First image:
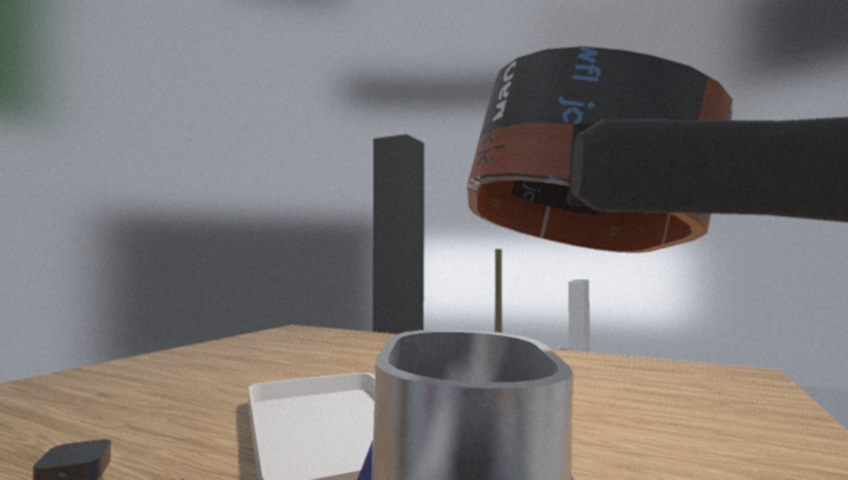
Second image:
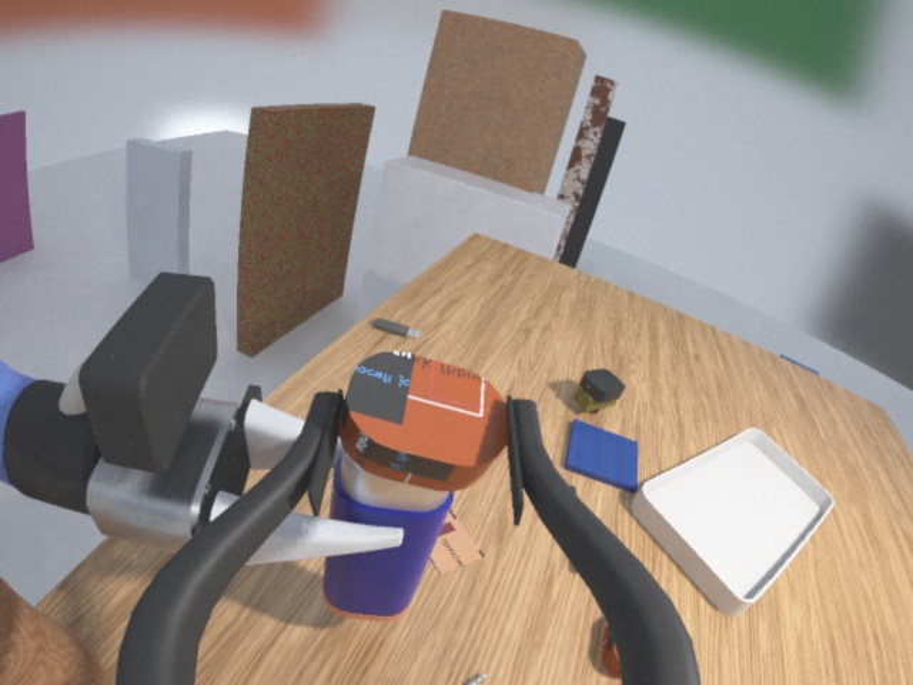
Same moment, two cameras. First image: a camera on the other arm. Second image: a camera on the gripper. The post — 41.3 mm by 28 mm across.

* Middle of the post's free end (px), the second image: [403, 447]

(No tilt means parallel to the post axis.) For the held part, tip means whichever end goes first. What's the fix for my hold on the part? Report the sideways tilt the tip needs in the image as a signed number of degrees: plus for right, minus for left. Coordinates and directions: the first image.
12°
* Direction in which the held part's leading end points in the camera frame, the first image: [-0.26, 0.96, -0.09]

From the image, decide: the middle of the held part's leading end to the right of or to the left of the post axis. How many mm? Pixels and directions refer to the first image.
15 mm right
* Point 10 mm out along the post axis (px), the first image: [470, 289]
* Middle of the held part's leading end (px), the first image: [566, 222]

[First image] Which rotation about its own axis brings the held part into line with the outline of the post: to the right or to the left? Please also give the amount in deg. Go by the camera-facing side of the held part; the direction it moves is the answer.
5° right
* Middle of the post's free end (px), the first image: [468, 351]
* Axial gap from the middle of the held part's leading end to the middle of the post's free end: 21 mm
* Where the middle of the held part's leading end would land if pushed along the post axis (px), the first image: [563, 354]

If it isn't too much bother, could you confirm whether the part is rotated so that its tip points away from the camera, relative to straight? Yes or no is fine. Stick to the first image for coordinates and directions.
No

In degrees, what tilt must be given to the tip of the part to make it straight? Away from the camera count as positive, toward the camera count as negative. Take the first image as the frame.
+6°
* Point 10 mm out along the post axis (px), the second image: [408, 427]
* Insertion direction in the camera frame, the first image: [-0.03, 1.00, -0.03]
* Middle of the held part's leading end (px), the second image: [415, 436]
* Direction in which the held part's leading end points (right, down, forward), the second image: [-0.32, 0.65, 0.69]
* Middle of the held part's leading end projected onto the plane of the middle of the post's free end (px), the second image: [403, 480]

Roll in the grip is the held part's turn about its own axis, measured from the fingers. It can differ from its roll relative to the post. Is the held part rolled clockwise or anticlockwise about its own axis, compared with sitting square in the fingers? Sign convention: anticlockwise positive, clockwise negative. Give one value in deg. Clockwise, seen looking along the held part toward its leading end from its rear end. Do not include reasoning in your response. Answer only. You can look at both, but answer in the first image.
-4
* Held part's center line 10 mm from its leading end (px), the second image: [424, 418]

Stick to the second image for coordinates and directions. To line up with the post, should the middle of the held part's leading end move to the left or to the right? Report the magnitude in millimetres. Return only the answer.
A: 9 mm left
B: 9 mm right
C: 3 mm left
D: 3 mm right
C

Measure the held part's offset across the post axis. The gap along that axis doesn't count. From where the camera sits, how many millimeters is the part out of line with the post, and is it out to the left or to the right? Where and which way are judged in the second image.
3 mm, to the right
